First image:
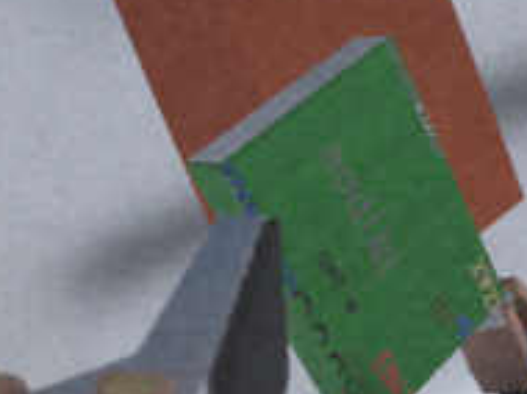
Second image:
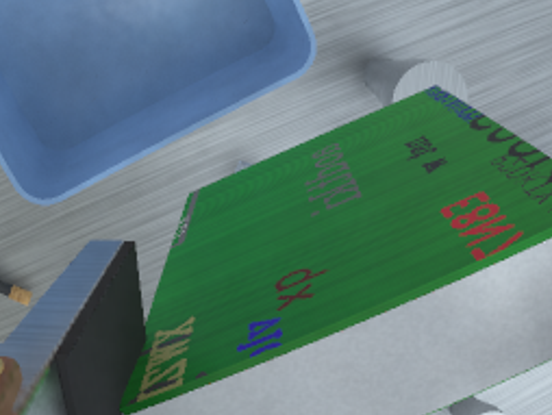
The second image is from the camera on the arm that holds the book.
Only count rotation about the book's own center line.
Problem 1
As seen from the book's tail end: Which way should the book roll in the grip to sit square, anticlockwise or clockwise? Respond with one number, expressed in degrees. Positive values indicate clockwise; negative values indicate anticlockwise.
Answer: 23.3
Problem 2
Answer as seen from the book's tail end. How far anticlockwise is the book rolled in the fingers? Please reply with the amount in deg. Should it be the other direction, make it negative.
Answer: 23.3
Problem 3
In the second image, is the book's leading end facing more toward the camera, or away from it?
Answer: Away
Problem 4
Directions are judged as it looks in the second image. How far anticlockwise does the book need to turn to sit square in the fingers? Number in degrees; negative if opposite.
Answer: -23.3
